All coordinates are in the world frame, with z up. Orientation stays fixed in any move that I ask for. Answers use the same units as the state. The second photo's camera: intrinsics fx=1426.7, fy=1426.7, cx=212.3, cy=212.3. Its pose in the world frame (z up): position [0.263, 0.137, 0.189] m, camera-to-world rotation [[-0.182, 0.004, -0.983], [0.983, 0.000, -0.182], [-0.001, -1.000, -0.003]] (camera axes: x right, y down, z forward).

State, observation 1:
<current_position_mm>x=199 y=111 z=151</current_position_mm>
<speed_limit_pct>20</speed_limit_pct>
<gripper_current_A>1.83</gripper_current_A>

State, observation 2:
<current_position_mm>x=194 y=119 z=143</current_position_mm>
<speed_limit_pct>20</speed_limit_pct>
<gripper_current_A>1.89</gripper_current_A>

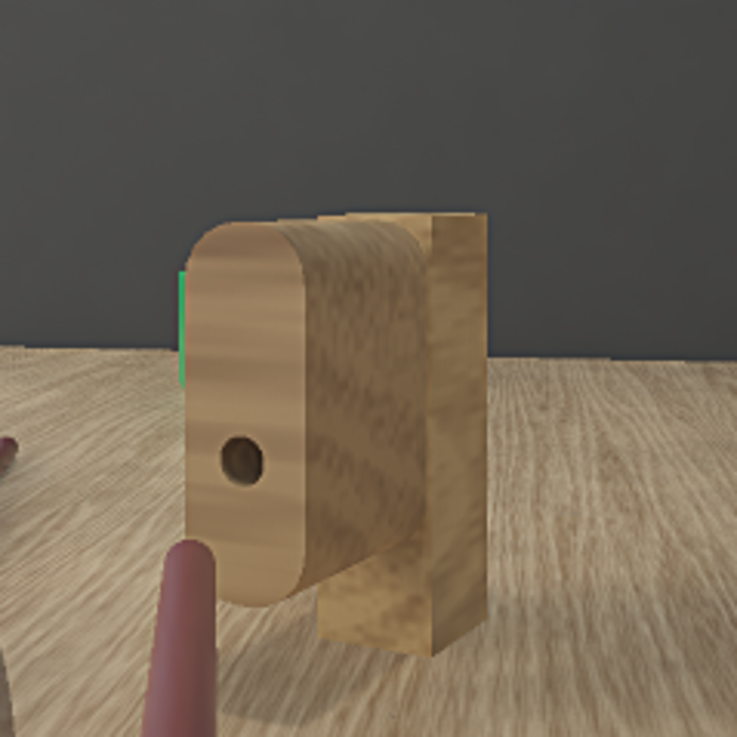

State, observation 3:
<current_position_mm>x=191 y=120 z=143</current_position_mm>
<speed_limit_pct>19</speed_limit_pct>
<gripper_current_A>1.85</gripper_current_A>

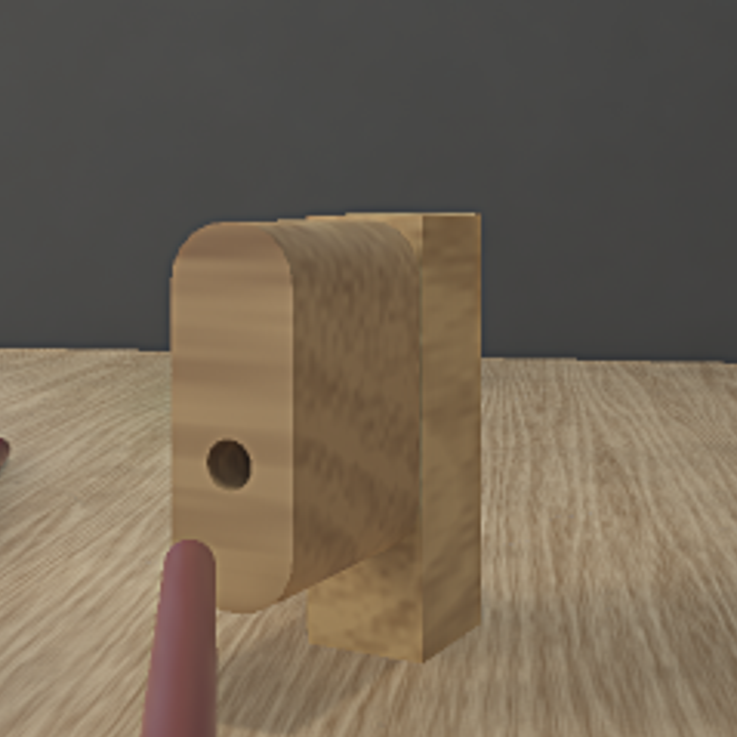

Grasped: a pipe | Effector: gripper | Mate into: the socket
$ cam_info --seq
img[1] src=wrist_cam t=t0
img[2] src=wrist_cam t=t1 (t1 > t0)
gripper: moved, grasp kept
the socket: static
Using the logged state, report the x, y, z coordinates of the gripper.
x=191 y=120 z=143
